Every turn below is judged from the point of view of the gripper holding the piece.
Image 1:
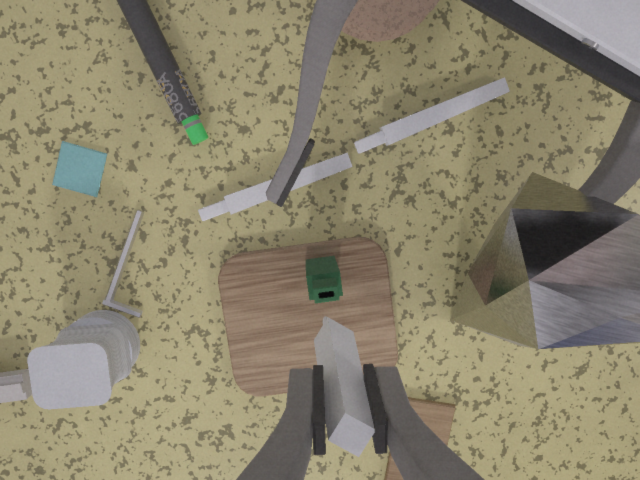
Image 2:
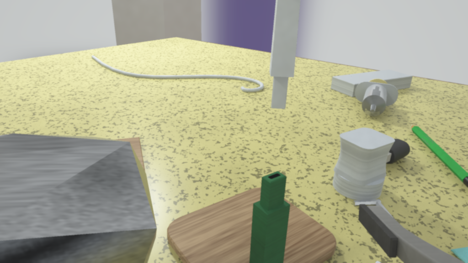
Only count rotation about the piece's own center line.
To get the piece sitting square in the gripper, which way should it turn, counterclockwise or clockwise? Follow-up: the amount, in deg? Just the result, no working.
counterclockwise, 31.7°

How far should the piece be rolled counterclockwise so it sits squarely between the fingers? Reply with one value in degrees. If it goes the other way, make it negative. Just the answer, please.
31.7
